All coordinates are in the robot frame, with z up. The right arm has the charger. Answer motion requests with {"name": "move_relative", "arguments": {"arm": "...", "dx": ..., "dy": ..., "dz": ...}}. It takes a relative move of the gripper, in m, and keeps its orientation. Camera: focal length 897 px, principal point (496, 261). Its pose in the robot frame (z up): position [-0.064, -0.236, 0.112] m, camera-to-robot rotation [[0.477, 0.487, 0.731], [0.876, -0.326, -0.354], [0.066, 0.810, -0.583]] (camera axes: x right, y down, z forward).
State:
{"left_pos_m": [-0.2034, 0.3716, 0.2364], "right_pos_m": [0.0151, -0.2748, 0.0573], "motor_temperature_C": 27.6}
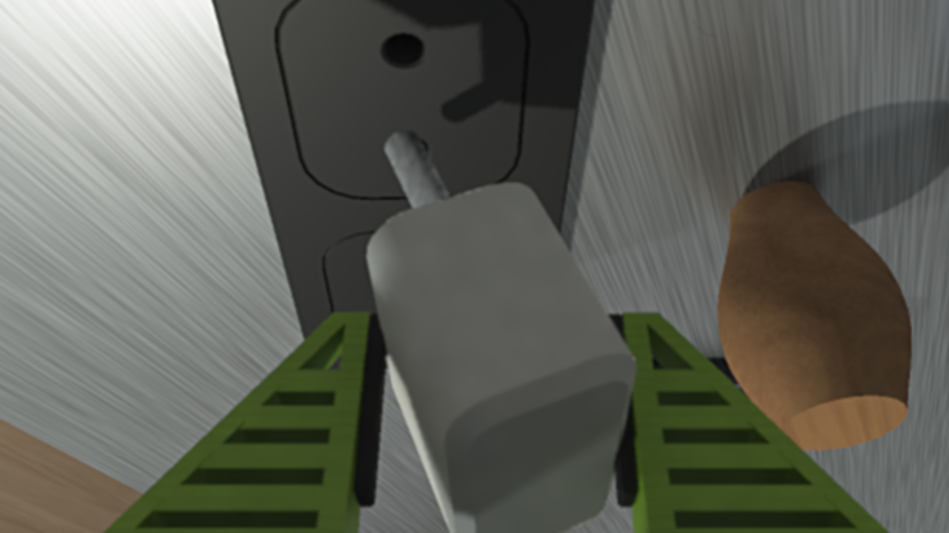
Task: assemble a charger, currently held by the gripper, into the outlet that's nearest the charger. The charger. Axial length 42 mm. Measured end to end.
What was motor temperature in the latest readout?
27.6 C
